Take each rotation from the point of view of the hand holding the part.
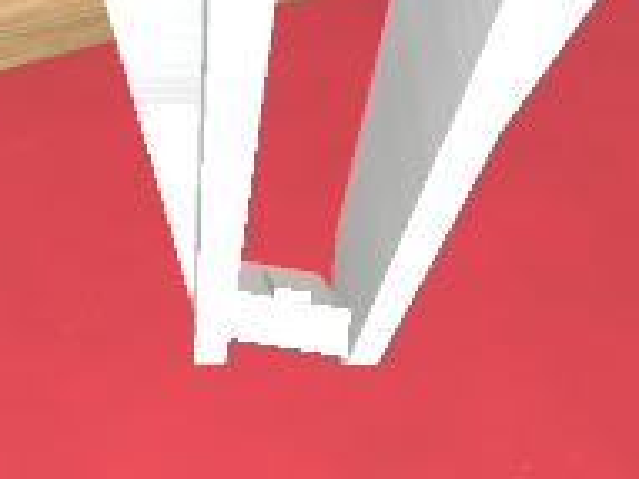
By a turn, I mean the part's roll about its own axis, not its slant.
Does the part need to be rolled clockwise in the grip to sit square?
no
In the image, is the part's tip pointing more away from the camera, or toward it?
away
